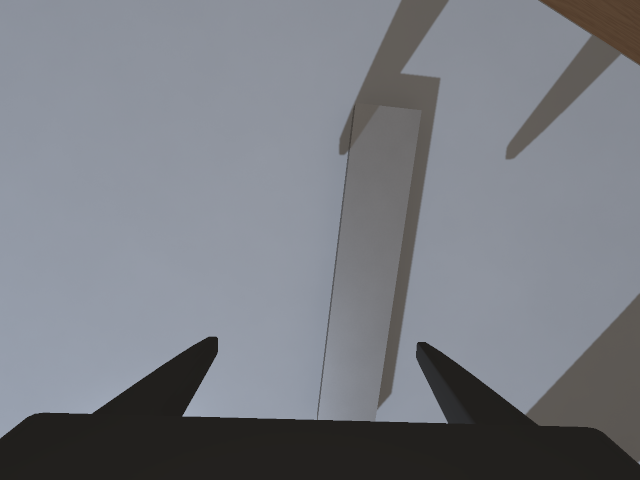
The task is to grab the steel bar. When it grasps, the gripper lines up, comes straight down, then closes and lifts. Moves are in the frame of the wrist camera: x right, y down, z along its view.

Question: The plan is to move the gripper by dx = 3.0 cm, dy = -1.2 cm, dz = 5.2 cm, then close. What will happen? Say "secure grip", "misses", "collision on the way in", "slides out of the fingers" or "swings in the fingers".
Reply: secure grip

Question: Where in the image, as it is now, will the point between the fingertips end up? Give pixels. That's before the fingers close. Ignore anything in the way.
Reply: (369, 299)

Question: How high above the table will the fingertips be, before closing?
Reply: 1.0 cm

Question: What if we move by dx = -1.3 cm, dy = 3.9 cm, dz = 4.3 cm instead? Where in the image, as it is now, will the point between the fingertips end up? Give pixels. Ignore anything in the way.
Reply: (294, 392)

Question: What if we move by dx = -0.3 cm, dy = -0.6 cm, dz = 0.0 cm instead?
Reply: (310, 334)
